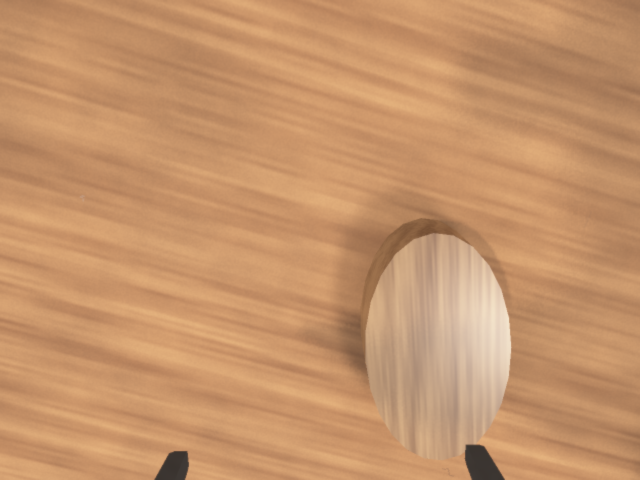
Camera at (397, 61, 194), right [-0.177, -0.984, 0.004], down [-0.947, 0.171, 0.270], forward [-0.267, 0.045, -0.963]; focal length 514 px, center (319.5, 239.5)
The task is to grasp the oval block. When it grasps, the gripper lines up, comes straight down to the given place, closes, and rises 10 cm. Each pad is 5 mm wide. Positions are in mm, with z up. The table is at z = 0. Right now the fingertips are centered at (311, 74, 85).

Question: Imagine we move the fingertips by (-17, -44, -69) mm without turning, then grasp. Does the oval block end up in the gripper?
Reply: Yes.
